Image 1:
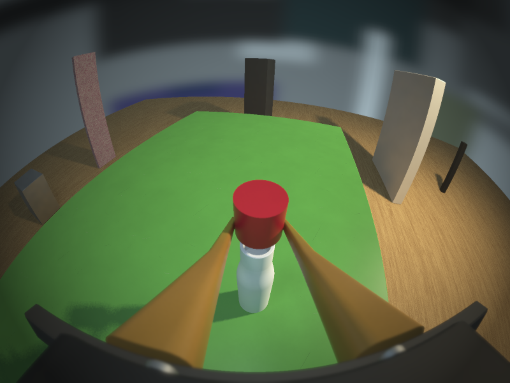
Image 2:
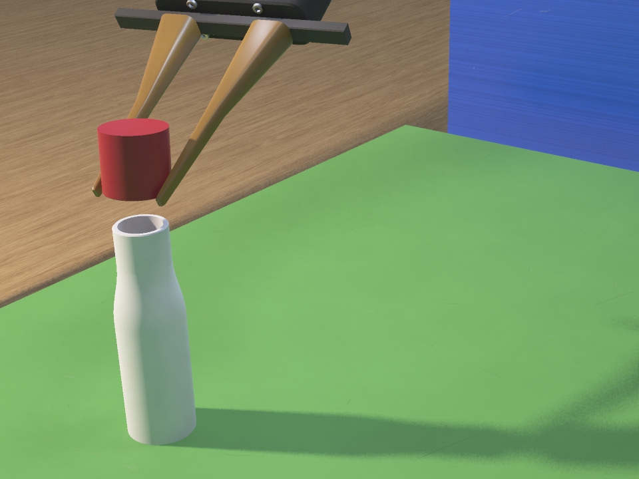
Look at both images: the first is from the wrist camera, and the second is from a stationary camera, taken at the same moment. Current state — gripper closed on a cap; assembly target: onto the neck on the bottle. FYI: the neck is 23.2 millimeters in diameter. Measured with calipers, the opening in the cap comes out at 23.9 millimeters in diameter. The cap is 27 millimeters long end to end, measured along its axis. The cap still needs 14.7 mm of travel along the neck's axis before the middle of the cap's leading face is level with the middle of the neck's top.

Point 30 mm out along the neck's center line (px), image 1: (259, 209)
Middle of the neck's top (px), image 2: (140, 224)
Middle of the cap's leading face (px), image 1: (258, 229)
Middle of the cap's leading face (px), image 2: (137, 190)
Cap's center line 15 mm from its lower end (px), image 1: (259, 212)
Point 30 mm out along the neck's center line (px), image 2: (133, 156)
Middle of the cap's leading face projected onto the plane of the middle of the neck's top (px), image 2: (141, 223)
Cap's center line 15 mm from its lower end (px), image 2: (135, 155)
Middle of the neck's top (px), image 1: (257, 243)

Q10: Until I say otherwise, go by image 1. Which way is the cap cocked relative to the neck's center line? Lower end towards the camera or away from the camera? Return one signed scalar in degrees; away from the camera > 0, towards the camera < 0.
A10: +4

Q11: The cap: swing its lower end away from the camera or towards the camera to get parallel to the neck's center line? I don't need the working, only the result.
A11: Towards

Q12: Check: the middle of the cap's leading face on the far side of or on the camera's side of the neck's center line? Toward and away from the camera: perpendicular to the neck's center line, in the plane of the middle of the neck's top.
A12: Camera's side

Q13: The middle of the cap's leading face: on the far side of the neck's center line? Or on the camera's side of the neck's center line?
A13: Camera's side
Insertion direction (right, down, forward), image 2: [0.03, 0.91, 0.41]
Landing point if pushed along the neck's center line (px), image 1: (257, 244)
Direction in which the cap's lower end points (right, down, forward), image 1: [-0.03, 0.75, 0.66]
